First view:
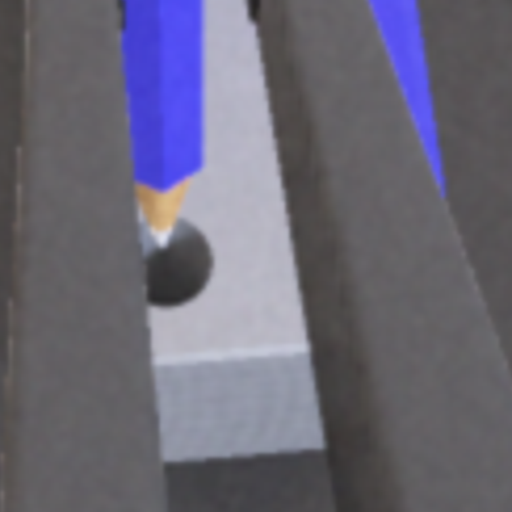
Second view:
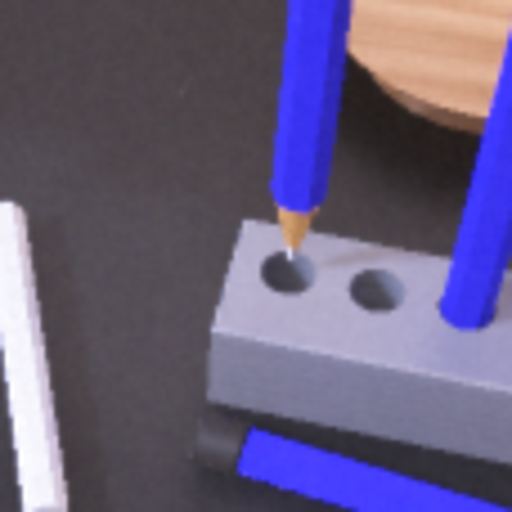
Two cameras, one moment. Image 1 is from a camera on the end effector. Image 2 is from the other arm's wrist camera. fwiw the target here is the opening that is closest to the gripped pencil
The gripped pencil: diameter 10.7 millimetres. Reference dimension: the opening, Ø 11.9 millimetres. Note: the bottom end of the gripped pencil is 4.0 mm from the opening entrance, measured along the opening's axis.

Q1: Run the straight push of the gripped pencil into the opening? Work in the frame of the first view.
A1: Yes. It's lined up and straight, so guide it straight in.

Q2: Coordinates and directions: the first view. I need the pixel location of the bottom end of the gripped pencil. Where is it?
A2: (161, 241)

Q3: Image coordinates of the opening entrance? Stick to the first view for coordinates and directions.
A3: (164, 260)

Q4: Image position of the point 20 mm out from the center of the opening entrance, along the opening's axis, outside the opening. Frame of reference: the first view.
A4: (162, 164)

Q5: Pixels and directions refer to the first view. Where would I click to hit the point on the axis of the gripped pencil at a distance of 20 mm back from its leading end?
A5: (158, 143)

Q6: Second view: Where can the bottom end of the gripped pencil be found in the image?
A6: (291, 258)

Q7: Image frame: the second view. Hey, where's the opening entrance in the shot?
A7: (288, 272)

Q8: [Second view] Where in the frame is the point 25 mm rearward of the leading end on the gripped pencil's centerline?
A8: (301, 171)

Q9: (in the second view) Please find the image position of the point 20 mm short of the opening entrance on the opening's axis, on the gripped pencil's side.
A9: (296, 205)

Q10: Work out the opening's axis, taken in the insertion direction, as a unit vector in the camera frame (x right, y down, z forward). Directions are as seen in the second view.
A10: [-0.04, 0.55, 0.83]

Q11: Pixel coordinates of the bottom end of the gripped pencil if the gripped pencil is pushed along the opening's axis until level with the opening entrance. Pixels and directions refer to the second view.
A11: (289, 271)

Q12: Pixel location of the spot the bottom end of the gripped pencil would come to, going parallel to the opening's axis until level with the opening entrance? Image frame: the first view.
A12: (161, 259)

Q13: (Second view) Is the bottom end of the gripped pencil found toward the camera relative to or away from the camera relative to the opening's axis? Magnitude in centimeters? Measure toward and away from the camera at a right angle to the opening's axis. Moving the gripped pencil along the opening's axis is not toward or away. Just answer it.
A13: 0.03 cm away

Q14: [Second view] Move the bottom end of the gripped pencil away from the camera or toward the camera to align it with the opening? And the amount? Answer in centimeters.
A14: 0.03 cm toward
